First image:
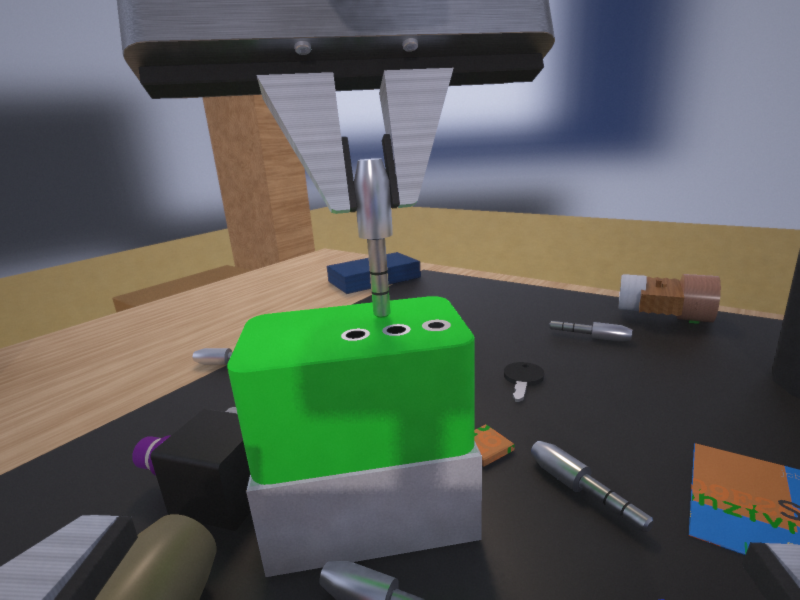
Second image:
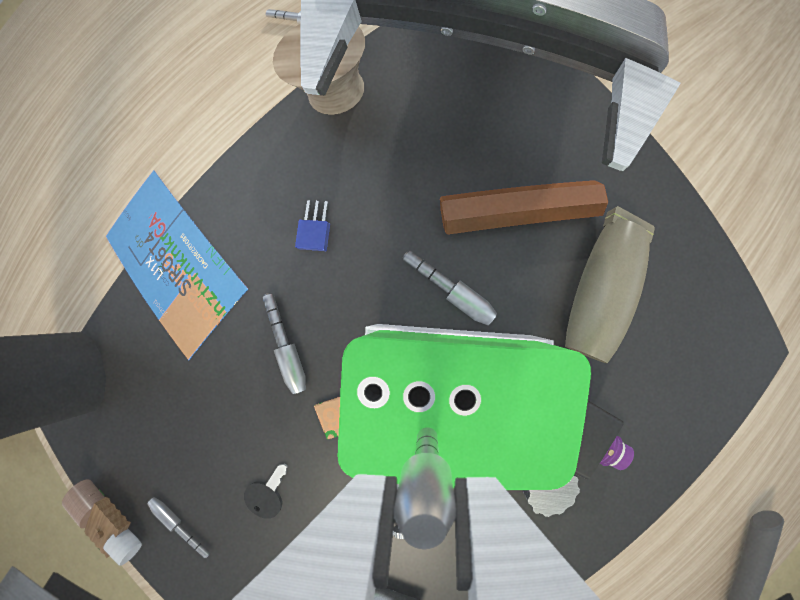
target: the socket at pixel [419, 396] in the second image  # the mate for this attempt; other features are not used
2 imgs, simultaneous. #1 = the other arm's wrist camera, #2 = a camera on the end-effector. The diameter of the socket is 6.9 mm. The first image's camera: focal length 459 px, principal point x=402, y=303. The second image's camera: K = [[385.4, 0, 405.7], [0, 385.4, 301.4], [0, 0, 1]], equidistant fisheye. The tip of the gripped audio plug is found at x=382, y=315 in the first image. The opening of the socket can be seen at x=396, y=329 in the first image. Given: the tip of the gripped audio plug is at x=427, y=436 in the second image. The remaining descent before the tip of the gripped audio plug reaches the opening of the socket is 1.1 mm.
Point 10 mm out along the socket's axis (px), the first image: x=394, y=302
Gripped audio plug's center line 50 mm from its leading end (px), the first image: x=371, y=175
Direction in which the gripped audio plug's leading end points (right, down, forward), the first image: [0.06, 0.93, 0.35]
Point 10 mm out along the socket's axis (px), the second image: x=418, y=404
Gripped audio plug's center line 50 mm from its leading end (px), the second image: x=424, y=517
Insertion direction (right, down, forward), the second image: [0.06, 0.02, 1.00]
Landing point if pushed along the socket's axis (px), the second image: x=427, y=435
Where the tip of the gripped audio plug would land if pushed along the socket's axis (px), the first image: x=382, y=318
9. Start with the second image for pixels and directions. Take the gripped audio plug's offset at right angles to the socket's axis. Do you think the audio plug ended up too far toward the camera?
No
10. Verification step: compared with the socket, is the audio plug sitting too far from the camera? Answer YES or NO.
YES
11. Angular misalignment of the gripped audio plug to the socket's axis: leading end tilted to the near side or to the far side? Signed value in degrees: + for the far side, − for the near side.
0
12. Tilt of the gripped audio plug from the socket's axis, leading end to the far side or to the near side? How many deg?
0°
